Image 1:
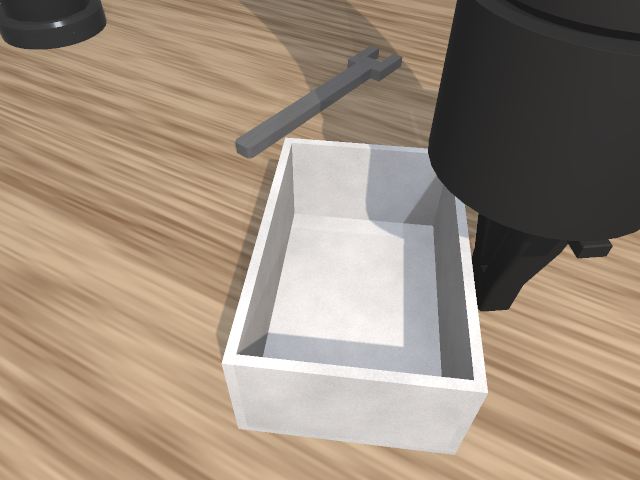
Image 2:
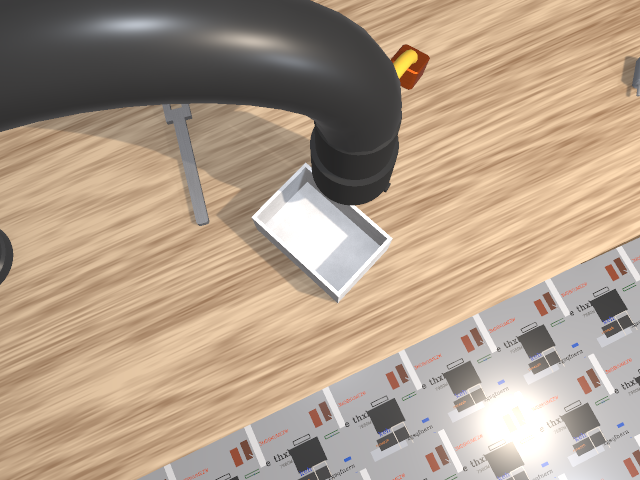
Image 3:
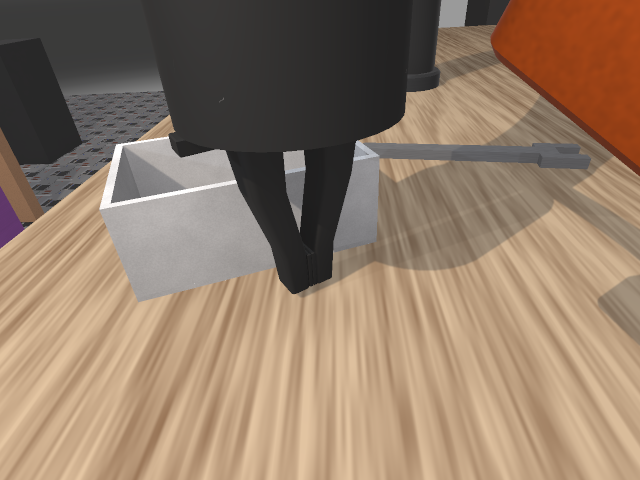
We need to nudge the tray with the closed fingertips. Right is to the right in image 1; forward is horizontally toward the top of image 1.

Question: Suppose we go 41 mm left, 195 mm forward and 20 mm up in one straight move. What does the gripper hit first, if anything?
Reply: The tray
